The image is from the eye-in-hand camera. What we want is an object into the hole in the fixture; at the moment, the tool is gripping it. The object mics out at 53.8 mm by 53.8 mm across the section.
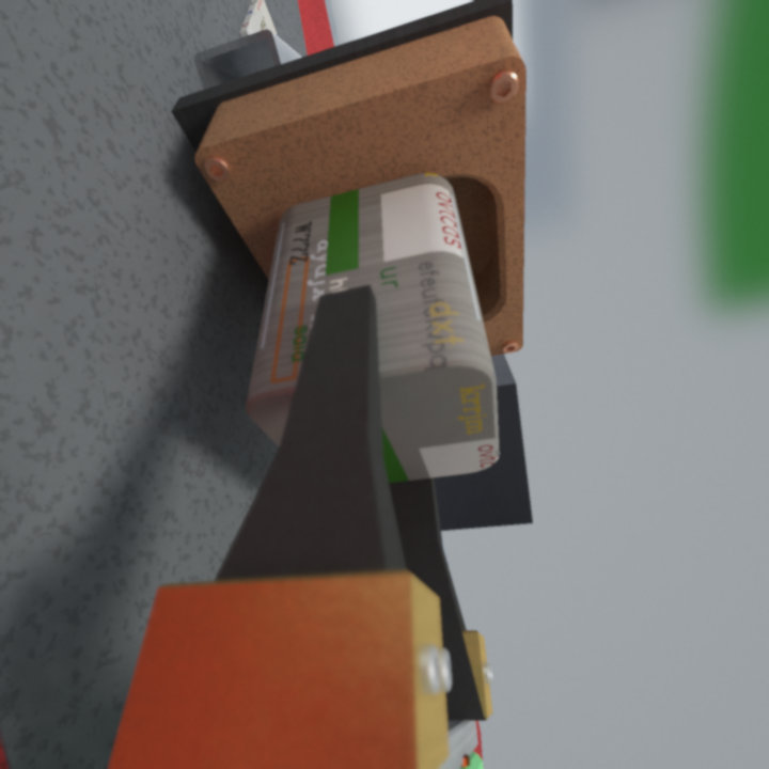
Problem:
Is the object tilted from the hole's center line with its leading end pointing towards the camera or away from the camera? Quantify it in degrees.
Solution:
0 degrees

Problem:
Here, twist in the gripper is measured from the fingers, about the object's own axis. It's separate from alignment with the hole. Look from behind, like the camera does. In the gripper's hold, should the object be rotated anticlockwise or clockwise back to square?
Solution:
It should be rotated anticlockwise by 2 degrees.

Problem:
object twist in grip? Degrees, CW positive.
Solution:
+2°

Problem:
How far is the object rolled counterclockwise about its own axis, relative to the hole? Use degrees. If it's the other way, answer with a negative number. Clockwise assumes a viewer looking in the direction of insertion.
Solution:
-1

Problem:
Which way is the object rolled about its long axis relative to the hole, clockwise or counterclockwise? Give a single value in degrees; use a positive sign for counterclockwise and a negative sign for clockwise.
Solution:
-1

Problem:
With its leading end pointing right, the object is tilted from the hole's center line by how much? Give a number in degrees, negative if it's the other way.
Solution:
-1

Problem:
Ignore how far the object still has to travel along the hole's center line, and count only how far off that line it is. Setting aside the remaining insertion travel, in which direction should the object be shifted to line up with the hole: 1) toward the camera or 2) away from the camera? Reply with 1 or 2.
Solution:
2

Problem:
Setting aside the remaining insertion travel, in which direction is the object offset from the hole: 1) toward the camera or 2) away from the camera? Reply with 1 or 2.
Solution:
1
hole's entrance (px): (410, 275)
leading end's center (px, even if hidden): (379, 261)
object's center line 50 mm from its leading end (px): (384, 383)
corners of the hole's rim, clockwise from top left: (292, 220), (495, 170), (502, 318), (354, 344)
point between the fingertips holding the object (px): (384, 369)
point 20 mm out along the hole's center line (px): (413, 317)
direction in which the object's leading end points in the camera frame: [-0.03, -0.82, 0.57]
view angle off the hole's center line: 41 degrees
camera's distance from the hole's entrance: 15.4 cm
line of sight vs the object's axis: 39 degrees
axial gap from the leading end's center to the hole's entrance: 1.2 mm
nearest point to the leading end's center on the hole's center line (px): (410, 277)
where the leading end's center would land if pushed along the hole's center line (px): (379, 259)
